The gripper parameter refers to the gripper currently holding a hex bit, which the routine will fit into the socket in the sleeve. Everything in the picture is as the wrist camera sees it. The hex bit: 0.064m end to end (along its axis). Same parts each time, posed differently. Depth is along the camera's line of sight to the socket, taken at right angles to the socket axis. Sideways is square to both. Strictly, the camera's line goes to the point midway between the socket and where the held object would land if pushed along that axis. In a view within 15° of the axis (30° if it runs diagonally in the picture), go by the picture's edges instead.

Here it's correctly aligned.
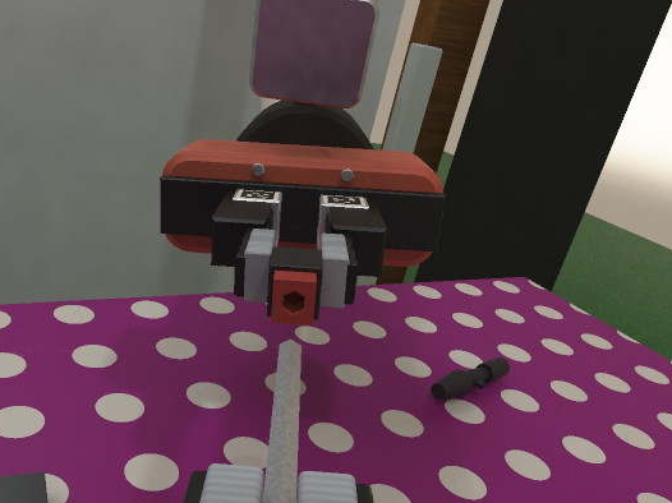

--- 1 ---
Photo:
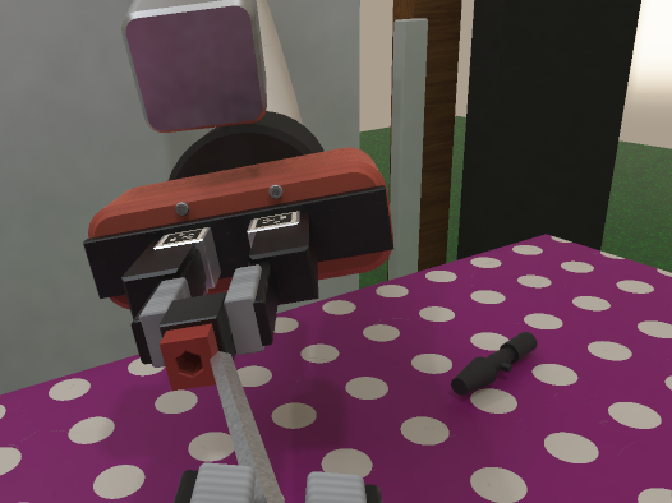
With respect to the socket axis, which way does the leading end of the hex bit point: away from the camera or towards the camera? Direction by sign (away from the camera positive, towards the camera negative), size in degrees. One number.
7

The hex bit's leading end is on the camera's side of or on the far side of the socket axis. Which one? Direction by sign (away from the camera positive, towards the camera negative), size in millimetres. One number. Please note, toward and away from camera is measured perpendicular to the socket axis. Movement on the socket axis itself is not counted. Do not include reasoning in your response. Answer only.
-5

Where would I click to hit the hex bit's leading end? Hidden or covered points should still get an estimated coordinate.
[221, 361]

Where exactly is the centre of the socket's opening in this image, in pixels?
[189, 364]

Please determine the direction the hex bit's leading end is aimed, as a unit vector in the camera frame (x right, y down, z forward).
[-0.19, -0.29, 0.94]

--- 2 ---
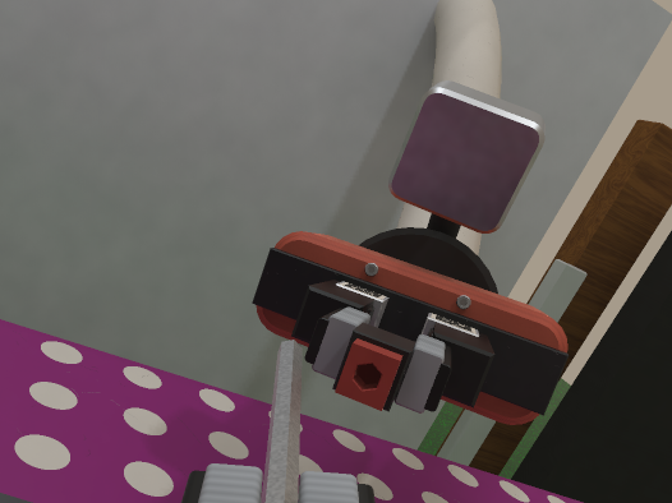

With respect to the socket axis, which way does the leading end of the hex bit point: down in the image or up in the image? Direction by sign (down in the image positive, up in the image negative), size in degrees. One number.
-16

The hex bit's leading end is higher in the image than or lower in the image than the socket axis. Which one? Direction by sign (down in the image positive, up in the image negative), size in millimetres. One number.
-6

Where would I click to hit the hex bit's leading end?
[290, 349]

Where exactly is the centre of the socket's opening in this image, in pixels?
[367, 376]

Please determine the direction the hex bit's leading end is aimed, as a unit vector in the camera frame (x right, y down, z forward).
[0.06, -0.34, 0.94]

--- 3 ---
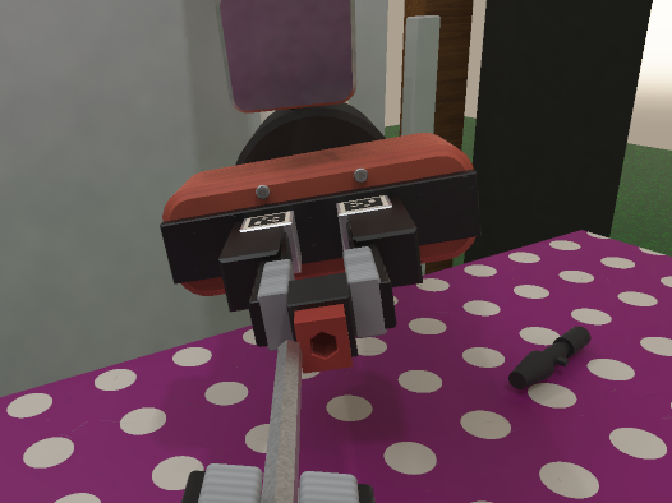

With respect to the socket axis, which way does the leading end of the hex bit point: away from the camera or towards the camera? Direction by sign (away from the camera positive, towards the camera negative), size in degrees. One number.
0

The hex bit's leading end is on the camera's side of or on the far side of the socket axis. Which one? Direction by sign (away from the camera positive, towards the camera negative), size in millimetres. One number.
1

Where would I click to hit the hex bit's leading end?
[290, 349]

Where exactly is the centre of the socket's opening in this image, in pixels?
[323, 345]

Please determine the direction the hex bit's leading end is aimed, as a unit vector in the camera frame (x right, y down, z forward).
[0.06, -0.34, 0.94]

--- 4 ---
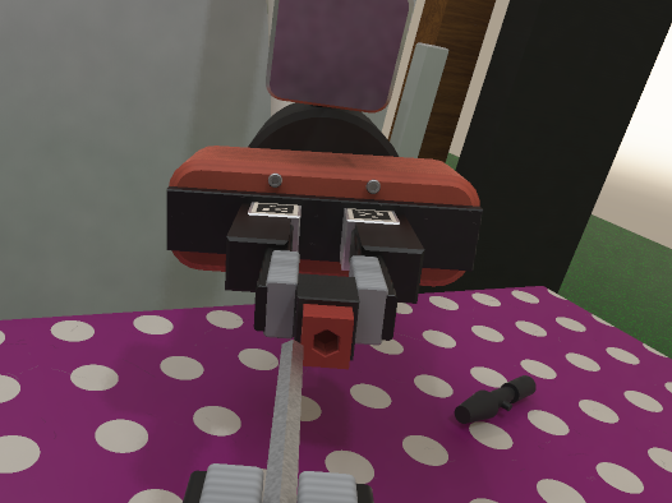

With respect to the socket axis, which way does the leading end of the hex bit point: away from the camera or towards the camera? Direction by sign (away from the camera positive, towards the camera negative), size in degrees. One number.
0

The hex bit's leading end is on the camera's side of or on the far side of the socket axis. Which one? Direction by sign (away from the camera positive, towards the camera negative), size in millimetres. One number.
0

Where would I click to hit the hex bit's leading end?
[292, 350]

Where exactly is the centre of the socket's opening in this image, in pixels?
[326, 343]

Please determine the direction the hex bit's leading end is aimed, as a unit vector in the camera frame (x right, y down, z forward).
[0.07, -0.34, 0.94]

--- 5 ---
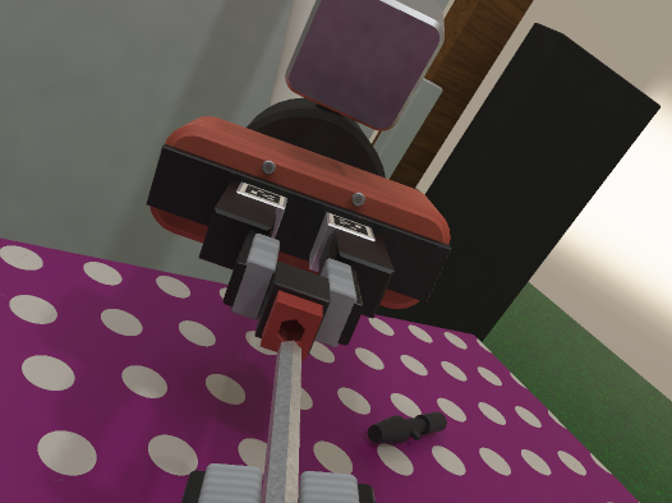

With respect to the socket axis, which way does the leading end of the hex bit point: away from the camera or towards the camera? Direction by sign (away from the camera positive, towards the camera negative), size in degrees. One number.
0

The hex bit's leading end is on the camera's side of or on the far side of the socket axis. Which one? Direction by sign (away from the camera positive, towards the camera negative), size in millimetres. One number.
0

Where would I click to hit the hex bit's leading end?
[289, 350]

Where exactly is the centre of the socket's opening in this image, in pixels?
[291, 332]

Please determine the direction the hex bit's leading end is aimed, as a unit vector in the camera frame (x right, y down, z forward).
[0.06, -0.34, 0.94]

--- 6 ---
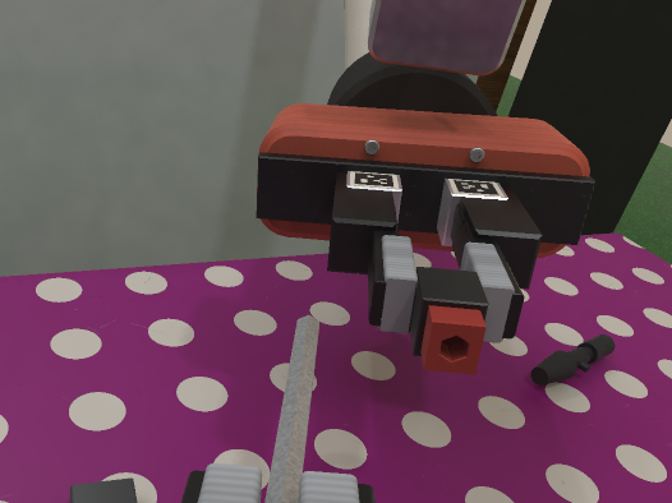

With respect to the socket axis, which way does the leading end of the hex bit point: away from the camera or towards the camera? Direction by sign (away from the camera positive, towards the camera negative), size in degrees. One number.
0

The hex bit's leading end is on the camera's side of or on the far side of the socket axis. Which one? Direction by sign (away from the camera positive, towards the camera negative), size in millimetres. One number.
-8

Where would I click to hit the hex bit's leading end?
[308, 325]

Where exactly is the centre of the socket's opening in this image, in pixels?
[454, 349]

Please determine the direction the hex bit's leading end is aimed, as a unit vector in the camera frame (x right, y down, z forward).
[0.12, -0.45, 0.89]

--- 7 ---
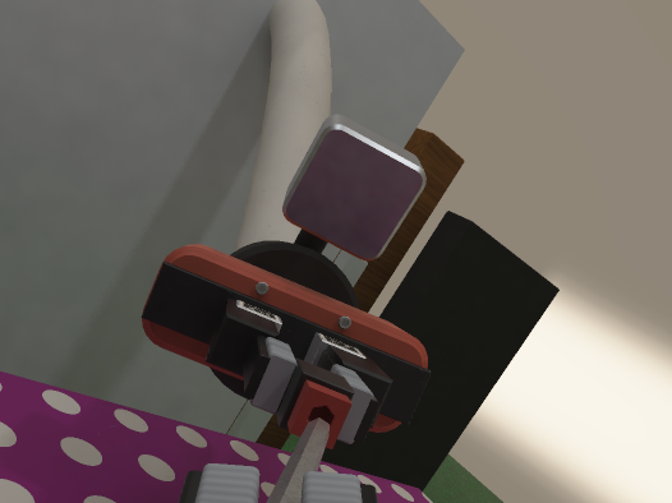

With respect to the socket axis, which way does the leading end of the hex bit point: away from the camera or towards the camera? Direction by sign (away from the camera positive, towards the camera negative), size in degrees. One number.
9

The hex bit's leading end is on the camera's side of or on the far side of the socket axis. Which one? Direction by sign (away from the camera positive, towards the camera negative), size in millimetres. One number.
-1

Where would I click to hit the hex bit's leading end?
[318, 429]

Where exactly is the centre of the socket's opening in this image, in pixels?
[320, 418]

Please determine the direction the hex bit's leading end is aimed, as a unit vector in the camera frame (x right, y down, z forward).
[0.17, -0.01, 0.99]
